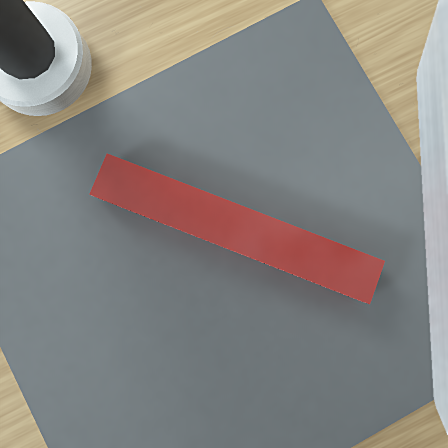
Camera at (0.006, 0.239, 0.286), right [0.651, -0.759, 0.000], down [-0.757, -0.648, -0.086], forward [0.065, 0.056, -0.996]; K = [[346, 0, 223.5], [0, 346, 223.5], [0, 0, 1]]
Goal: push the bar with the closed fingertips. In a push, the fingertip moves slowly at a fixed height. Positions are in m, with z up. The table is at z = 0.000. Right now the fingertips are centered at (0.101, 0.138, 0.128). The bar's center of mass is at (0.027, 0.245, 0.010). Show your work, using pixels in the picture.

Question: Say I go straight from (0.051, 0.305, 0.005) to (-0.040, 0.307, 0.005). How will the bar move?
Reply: Center of mass: (235, 228)
Path: (198, 160) to (124, 242)
Looking along the push, its line passes 0.060 m right of the center of mass.
Pushing on the right turns it counterclockwise.
Answer: It slides, and turns counterclockwise by about 30° (seen from above).
